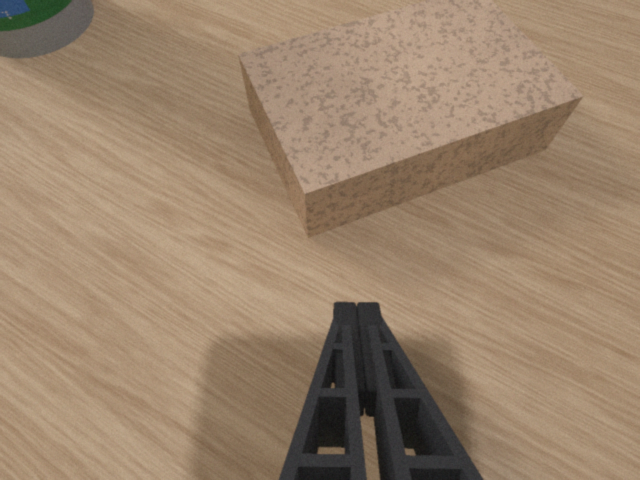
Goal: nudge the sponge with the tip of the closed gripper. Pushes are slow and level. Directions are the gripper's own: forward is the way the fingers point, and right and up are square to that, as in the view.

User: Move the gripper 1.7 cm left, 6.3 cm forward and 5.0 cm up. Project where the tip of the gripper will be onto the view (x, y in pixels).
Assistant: [310, 124]

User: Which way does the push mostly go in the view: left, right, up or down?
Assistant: up

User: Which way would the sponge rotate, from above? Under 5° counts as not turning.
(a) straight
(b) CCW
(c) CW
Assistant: c

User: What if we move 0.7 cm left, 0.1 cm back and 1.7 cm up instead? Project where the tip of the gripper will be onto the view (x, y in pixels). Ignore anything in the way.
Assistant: [336, 267]
